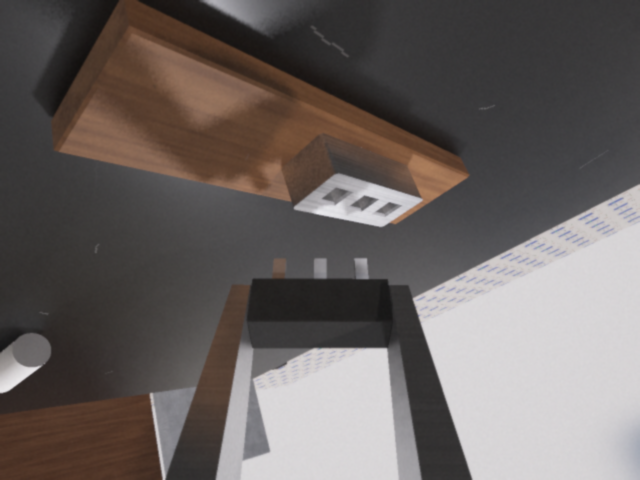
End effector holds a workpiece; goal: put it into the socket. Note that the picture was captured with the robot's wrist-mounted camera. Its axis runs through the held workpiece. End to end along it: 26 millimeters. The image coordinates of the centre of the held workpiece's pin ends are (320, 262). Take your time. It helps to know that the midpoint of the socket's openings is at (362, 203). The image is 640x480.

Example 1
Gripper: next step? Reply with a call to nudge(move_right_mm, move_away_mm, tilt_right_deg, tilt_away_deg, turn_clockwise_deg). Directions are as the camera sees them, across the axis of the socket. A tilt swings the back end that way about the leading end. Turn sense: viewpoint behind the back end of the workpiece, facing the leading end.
nudge(17.5, -10.5, 12, 24, 42)
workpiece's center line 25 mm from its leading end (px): (319, 333)
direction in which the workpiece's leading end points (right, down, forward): [0.00, -0.71, 0.70]
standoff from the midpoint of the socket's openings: 8.6 mm
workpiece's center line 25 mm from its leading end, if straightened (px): (346, 342)
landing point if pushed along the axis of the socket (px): (312, 237)
